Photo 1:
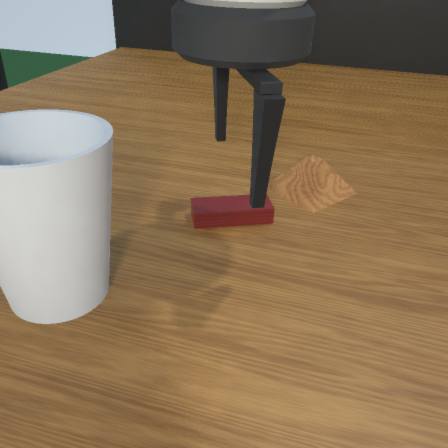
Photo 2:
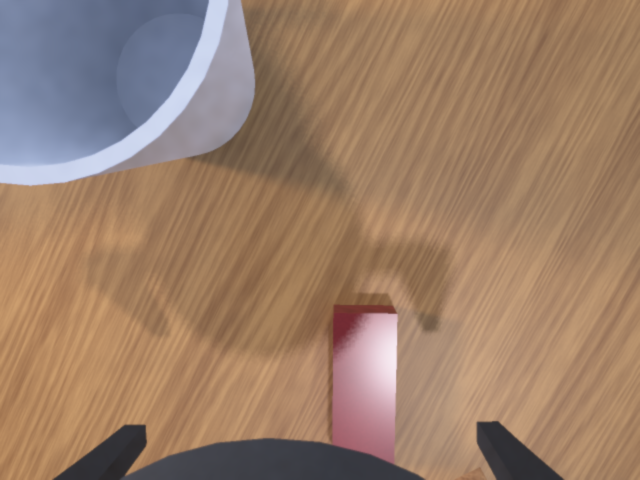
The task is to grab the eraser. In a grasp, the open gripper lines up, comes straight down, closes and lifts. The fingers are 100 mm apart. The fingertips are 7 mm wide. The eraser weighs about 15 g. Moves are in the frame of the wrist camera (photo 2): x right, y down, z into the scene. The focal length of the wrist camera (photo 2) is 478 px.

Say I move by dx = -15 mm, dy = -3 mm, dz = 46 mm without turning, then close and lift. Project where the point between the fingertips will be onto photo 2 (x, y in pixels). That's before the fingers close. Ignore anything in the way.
(274, 379)

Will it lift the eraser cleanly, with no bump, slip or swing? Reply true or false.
true

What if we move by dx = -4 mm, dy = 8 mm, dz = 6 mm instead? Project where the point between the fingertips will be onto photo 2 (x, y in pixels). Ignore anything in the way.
(295, 452)

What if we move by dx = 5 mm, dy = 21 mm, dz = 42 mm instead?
(323, 443)

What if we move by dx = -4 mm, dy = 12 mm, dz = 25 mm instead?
(299, 438)

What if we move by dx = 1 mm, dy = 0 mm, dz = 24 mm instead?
(313, 404)

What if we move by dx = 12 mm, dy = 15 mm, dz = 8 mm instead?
(347, 469)

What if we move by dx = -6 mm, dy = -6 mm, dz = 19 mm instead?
(291, 391)
